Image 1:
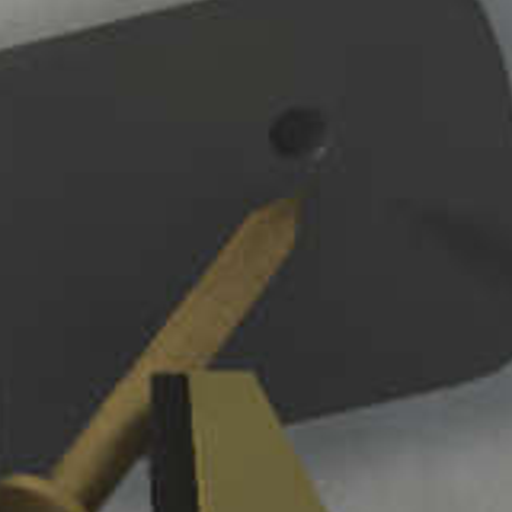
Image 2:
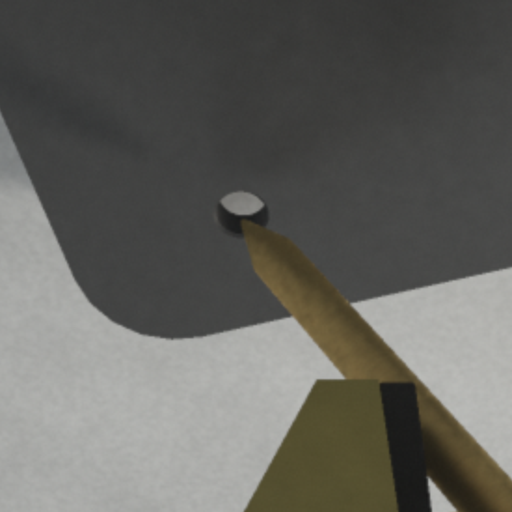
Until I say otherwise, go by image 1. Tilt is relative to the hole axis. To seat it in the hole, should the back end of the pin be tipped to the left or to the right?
right
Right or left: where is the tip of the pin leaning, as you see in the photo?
right
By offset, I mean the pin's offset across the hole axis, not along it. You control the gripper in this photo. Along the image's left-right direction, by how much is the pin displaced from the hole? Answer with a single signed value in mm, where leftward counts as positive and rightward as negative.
+0.9 mm
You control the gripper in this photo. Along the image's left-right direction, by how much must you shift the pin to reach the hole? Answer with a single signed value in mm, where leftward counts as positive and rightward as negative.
-0.9 mm
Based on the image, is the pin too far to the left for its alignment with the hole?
Yes
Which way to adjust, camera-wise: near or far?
Near.
